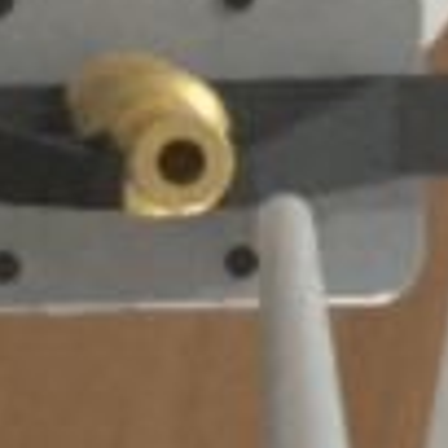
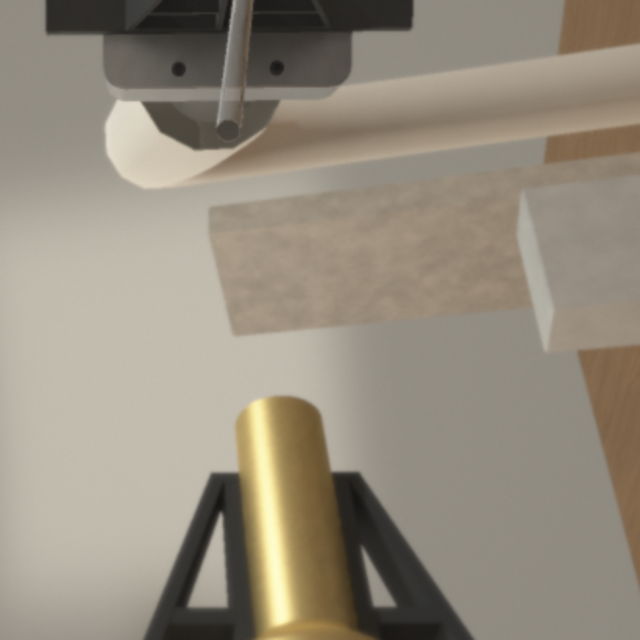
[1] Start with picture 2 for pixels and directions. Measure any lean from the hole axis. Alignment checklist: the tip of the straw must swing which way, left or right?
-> right
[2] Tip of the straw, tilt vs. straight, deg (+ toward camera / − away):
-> 4°
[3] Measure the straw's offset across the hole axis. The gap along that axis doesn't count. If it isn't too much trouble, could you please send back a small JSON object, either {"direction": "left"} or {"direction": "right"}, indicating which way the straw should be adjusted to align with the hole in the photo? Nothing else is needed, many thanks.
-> {"direction": "right"}
